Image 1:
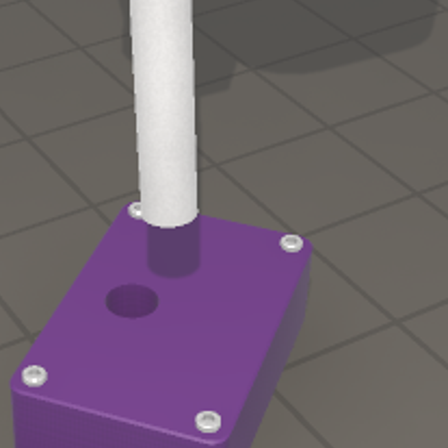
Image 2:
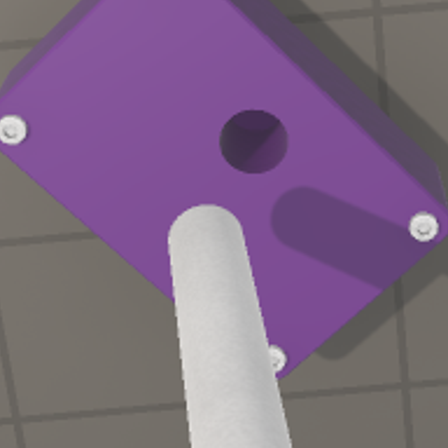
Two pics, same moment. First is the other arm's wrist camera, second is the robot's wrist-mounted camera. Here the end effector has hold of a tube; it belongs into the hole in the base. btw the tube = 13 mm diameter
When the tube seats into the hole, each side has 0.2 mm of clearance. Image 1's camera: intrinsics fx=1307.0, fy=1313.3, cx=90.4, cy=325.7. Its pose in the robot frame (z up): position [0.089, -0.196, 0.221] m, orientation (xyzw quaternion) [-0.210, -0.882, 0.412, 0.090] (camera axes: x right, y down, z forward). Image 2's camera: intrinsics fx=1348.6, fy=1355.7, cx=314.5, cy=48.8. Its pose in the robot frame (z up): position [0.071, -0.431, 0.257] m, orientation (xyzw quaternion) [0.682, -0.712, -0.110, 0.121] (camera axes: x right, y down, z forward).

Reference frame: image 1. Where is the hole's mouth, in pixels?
(131,300)
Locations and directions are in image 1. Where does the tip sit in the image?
(169,213)
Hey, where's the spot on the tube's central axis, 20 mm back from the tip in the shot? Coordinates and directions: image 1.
(166,134)
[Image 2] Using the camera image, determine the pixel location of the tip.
(205,239)
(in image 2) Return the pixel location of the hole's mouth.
(253,141)
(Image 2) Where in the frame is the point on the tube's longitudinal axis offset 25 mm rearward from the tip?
(217,310)
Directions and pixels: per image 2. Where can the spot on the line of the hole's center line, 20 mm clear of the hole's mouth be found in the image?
(251,185)
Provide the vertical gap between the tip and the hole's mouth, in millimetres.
29.9
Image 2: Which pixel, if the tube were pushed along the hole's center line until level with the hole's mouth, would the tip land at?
(214,169)
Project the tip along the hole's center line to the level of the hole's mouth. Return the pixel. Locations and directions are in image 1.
(166,313)
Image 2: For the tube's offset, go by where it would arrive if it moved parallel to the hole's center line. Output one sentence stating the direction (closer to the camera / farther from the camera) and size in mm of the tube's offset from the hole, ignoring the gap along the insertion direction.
The tube is 6.4 mm farther from the camera.
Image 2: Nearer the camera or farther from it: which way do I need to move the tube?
Nearer the camera.
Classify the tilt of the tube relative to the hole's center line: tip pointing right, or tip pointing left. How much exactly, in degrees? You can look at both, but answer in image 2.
7.4° left
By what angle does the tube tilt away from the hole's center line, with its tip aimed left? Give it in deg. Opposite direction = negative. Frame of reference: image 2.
7.4
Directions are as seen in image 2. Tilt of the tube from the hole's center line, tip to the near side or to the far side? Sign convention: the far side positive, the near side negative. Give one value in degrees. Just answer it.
1.0
